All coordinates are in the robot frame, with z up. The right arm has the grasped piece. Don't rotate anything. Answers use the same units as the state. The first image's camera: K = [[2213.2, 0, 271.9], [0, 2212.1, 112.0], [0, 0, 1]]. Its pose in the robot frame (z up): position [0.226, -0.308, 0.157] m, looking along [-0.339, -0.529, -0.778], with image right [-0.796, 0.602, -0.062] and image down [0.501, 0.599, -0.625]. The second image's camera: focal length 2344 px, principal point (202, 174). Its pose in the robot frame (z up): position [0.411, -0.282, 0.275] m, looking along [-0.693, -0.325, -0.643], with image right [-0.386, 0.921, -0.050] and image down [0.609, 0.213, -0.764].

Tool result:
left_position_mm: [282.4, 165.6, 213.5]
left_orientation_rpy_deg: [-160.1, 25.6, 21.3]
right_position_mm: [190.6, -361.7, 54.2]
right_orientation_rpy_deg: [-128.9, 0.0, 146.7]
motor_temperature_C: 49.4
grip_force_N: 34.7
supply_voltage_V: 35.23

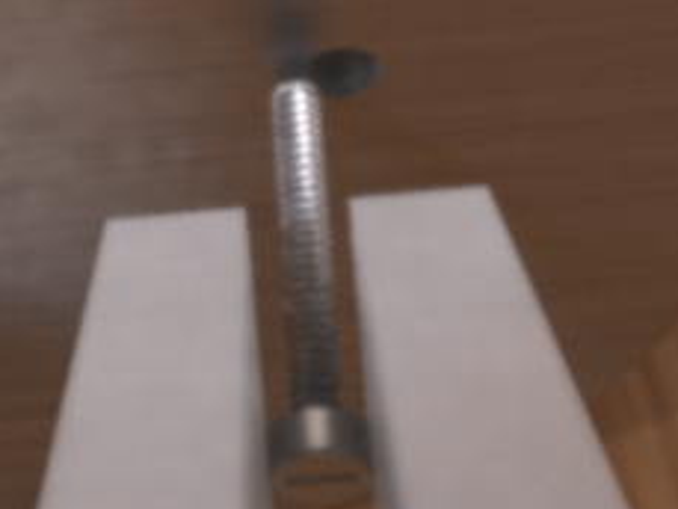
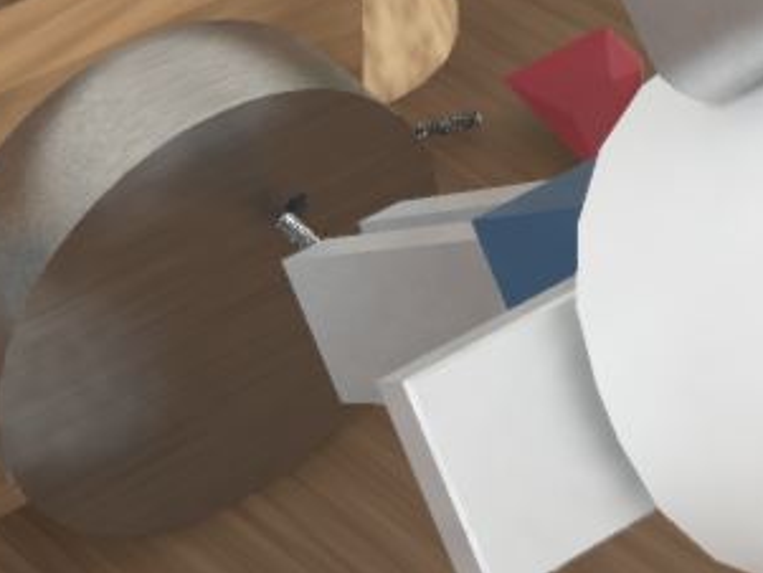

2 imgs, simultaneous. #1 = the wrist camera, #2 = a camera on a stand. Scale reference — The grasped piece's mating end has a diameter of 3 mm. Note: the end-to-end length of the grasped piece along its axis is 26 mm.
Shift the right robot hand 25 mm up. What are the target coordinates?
[190.6, -361.7, 79.2]
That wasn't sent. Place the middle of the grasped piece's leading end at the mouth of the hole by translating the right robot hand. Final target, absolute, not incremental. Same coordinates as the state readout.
[187.6, -361.0, 54.6]
